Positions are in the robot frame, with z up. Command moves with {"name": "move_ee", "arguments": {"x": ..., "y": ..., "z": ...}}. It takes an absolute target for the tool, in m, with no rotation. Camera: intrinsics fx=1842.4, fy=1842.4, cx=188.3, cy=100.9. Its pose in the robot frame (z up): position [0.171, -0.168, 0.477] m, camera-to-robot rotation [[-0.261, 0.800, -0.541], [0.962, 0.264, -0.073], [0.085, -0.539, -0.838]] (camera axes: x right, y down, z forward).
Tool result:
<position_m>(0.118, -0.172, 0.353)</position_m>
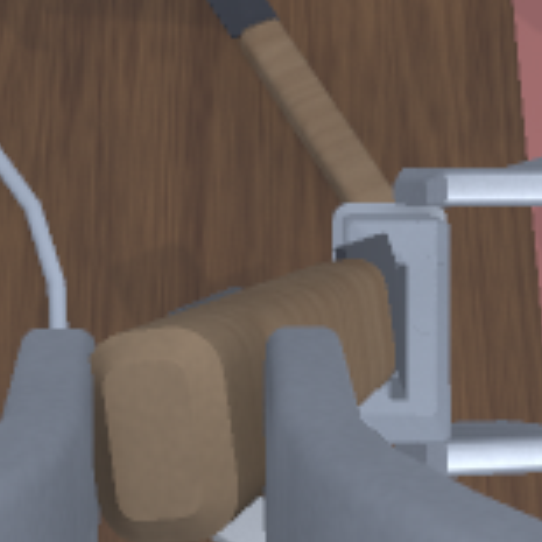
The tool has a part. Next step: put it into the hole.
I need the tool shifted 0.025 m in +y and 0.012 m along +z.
{"name": "move_ee", "arguments": {"x": 0.118, "y": -0.147, "z": 0.365}}
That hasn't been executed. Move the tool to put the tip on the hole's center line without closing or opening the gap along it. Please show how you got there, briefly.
Now at (0.118, -0.172, 0.353)
Move by (0.004, 0.001, -0.003)
x: 0.118 + 0.004 = 0.122
y: -0.172 + 0.001 = -0.171
z: 0.353 - 0.003 = 0.350
So: {"name": "move_ee", "arguments": {"x": 0.122, "y": -0.171, "z": 0.350}}
